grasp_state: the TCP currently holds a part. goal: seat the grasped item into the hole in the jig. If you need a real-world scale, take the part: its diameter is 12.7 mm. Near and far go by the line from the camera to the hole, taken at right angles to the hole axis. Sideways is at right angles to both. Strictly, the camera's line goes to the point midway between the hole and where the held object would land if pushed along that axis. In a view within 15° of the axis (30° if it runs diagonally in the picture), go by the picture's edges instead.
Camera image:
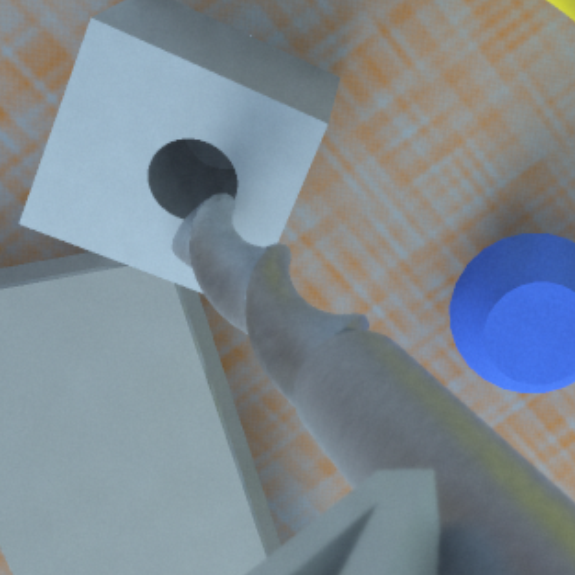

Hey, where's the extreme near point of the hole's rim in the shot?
(213, 145)

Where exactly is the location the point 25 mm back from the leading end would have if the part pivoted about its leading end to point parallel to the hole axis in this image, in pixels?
(175, 280)

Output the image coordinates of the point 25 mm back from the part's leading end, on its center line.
(242, 267)

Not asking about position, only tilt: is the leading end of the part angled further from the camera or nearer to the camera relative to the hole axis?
Further

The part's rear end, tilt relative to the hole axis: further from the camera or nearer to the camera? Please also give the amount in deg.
13° nearer

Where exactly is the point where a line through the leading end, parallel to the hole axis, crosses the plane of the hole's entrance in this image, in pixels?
(205, 222)

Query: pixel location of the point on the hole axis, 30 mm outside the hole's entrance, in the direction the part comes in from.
(155, 239)

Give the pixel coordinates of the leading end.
(203, 225)

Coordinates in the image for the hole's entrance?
(193, 180)

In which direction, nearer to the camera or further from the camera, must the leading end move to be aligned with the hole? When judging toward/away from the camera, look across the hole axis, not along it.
Nearer

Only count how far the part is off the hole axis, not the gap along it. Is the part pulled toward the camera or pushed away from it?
pushed

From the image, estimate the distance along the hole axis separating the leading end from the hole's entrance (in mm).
2.1

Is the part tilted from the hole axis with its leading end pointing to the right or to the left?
Left

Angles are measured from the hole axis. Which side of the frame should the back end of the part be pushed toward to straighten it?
Left
